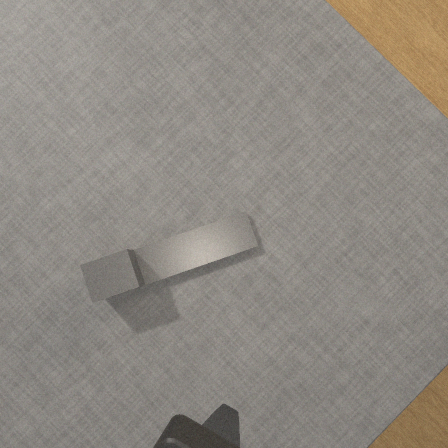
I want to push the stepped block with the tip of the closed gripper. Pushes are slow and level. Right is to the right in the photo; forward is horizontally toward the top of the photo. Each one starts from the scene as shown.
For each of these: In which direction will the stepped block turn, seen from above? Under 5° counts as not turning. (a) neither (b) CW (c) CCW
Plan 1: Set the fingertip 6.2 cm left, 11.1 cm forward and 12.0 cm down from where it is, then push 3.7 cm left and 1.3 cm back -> a
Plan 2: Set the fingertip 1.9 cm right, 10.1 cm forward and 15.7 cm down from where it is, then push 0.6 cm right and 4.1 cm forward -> c
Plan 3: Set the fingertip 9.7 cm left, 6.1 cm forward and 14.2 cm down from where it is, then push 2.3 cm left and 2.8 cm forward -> b
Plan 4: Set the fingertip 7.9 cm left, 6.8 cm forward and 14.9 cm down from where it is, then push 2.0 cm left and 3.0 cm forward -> b
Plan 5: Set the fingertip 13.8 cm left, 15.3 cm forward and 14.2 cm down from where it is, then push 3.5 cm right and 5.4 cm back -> c
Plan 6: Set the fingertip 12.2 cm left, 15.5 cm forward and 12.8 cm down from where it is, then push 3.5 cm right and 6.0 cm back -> c
